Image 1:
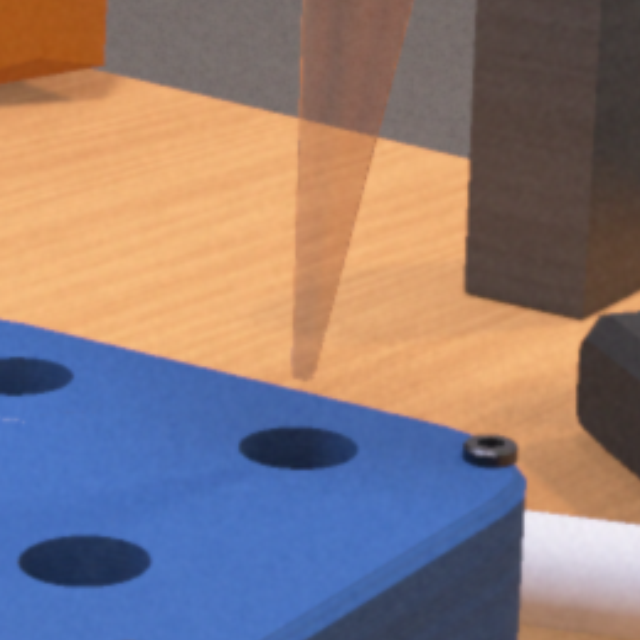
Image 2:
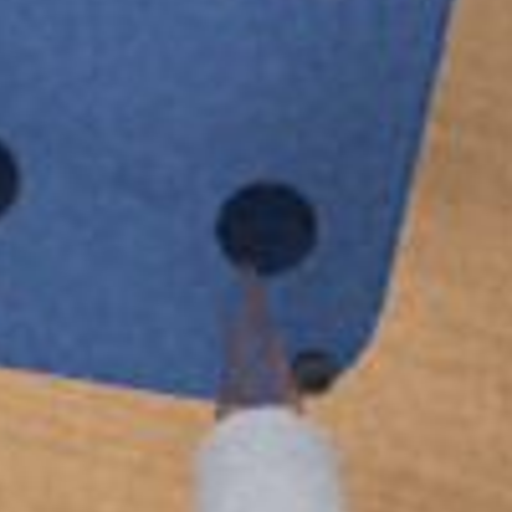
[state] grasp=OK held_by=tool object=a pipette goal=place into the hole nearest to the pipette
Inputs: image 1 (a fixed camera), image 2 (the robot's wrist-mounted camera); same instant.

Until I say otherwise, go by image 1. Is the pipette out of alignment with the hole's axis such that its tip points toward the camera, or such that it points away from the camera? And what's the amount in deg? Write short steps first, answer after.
If it were straight, the pipette would be seen about 70° from end-on
It's seen about 69° from end-on
Its tail end leans 70 - 69 = 1° toward the camera, so its tip points away from the camera
Answer: 1° away
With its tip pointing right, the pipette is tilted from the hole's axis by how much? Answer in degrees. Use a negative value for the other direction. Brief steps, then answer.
Tip at (302, 376)
20 mm back along its center line: (337, 134)
If it were straight, that would be at (309, 130)
The difference has a component of 28.5 px right
At about 13.1 px/mm, that's 28.5 / 13.1 = 2.2 mm
Its tail end leans asin(2.2 / 20) = 6° that way, so its tip points left
Answer: -6
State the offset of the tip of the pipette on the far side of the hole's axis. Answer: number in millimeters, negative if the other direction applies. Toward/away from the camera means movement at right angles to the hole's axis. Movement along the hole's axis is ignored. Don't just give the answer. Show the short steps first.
Image 1: tip at (302, 376), hole at (298, 448)
Image 2: tip at (244, 268), hole at (267, 228)
Let g be the gap along the axis, d the offset away from image 1's camera, and s the offset to the right in image 1
s ≈ 0.2 mm
In image 1 it looks 5.6 mm out along the axis: 0.93 g + 0.36 d = 5.6
In image 2 it looks -2.5 mm across the axis (right is positive): 0.97 d + 0.26 s = -2.5
Solving: g = 7.0 mm, d = -2.6 mm
Answer: -2.6
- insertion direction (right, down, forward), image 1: [-0.04, 0.95, 0.30]
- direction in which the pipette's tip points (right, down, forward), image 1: [-0.15, 0.93, 0.32]
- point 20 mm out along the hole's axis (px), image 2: (277, 312)
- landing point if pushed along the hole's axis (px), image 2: (241, 240)
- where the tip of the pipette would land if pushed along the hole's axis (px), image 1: (300, 460)
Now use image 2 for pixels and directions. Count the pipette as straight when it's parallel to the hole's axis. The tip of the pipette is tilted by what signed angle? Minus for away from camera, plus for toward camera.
+6°
